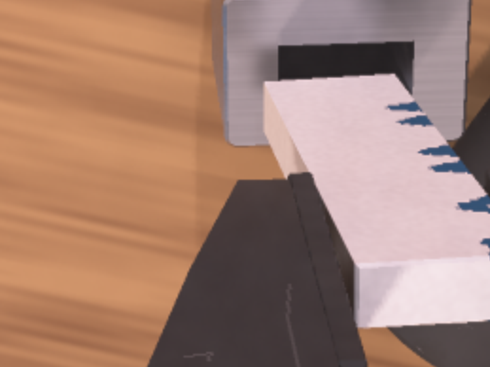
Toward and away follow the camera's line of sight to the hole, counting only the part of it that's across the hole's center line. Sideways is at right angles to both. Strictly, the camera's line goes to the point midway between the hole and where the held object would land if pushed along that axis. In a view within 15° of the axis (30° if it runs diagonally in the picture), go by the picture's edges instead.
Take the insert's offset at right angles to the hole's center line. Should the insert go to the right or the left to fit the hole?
It should go to the right.
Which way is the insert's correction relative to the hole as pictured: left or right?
Right
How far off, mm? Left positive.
2.7 mm
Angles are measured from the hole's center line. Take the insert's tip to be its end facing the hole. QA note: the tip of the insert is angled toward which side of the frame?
Left
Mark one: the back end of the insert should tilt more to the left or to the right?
left
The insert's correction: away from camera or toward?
Toward the camera.
